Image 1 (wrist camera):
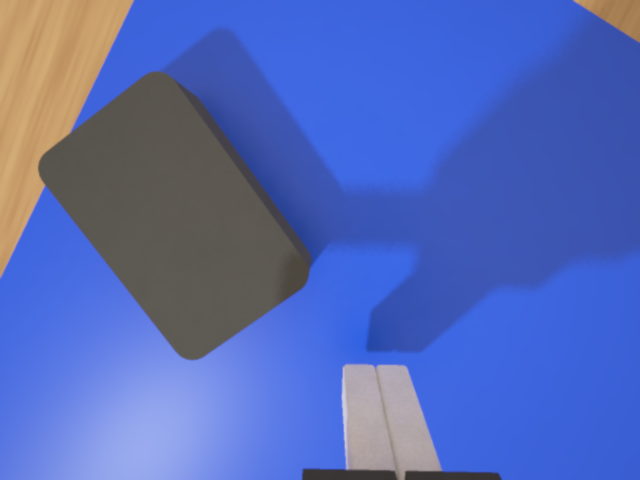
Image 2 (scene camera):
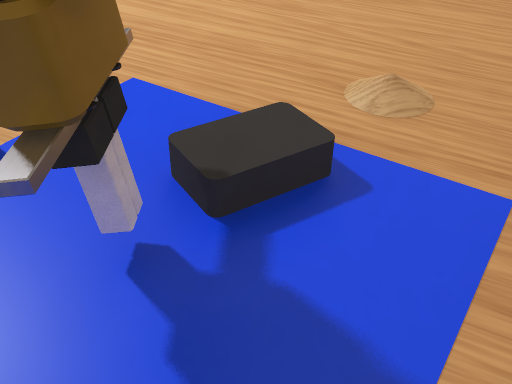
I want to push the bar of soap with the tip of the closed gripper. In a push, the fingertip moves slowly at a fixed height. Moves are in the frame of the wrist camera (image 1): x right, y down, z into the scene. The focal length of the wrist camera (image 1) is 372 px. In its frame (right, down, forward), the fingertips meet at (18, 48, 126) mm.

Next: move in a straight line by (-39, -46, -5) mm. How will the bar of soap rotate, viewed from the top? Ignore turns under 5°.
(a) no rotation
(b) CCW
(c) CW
b

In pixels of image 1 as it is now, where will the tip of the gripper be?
(255, 245)

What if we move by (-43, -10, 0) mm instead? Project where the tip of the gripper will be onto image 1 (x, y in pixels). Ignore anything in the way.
(247, 351)

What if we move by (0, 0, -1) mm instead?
(374, 383)
